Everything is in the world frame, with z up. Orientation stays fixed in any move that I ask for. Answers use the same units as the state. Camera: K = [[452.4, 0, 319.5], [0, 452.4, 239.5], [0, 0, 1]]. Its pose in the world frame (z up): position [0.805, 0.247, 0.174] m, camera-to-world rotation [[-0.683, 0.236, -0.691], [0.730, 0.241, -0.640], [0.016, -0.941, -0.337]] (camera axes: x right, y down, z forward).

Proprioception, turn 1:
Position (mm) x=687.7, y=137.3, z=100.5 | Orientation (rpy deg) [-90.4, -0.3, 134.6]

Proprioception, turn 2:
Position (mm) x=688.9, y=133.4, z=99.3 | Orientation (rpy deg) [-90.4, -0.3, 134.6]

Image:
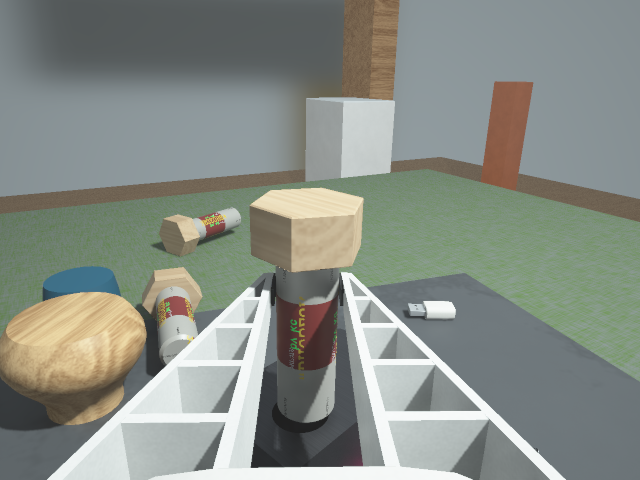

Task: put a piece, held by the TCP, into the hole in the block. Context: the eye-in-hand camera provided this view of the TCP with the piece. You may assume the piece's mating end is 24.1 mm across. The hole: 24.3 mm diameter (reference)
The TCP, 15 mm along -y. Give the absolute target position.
x=688.9, y=118.4, z=99.3
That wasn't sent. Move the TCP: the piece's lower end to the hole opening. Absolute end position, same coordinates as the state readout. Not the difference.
x=691.8, y=133.2, z=97.7
